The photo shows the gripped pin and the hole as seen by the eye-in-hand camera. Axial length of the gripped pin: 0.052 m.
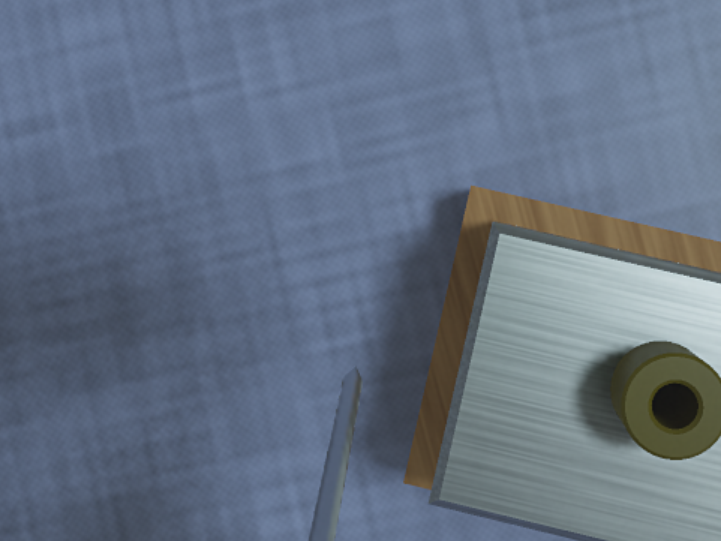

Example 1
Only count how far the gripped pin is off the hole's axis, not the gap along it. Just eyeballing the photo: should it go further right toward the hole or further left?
It should go further right.
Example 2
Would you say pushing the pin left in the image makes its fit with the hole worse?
Yes
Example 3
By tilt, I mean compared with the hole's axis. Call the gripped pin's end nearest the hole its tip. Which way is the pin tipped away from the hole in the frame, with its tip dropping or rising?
rising
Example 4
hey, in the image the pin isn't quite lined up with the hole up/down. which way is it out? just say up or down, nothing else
up
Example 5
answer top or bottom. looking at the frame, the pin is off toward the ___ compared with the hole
top
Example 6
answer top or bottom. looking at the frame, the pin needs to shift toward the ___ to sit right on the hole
bottom
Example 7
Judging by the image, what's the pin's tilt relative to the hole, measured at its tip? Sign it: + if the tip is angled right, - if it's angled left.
-2°
